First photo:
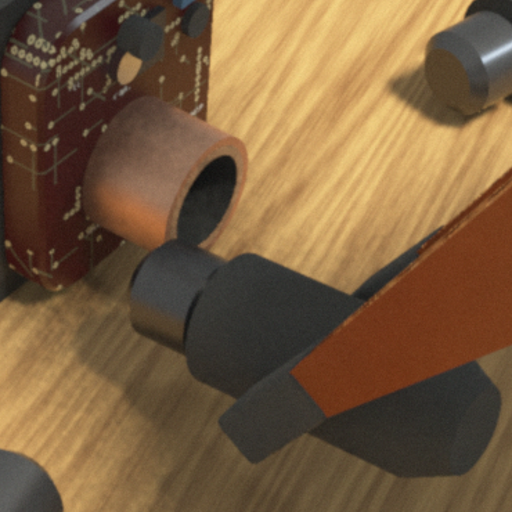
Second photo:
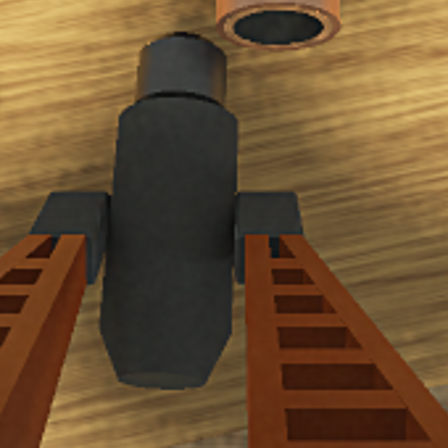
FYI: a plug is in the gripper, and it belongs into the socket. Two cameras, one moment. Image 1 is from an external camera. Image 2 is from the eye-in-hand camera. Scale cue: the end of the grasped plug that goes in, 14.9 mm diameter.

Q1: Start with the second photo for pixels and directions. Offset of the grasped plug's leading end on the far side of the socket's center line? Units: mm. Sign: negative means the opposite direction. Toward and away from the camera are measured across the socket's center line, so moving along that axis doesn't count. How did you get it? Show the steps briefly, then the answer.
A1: The second photo: leading end at (183, 46), socket at (278, 28)
The first photo: leading end at (150, 281), socket at (207, 202)
Let g be the gap along the axis, d the offset away from the second photo's camera, and s the offset to the right in the second photo
s ≈ -15.7 mm
In the second photo it looks 3.0 mm out along the axis: 0.92 g + 0.39 d + 0.02 s = 3.0
In the first photo it looks 13.8 mm across the axis (down is positive): 0.73 d - 0.68 s = 13.8
Solving: g = 1.8 mm, d = 4.3 mm
=> 4.3
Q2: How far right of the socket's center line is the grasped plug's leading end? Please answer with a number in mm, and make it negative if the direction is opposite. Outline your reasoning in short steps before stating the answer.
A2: Leading end at (183, 46), socket at (278, 28)
Gap along the axis ≈ 1.8 mm
Pushed straight in, it lands at (184, 36)
Its miss has a component of 94.0 px left
Scale that way ≈ 5.98 px/mm
Offset = 94.0 / 5.98 = 15.7 mm
=> -15.7
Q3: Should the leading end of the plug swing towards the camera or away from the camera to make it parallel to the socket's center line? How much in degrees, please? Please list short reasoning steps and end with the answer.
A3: If it were straight, the plug would be seen about 68° from end-on
It's seen about 62° from end-on
Its tail end leans 68 - 62 = 6° towards the camera, so its leading end points away from the camera
=> towards, 6°
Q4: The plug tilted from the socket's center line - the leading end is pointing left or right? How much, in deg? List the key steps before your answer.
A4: Leading end at (183, 46)
50 mm back along its center line: (163, 350)
If it were straight, that would be at (175, 356)
The difference has a component of 10.2 px left
At about 6.78 px/mm, that's 10.2 / 6.78 = 1.5 mm
Its tail end leans asin(1.5 / 50) = 2° that way, so its leading end points right
=> right, 2°
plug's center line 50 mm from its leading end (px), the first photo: (448, 418)
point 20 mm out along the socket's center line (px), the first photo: (320, 260)
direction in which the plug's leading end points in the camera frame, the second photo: [0.03, -0.87, 0.49]
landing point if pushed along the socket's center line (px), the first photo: (140, 276)
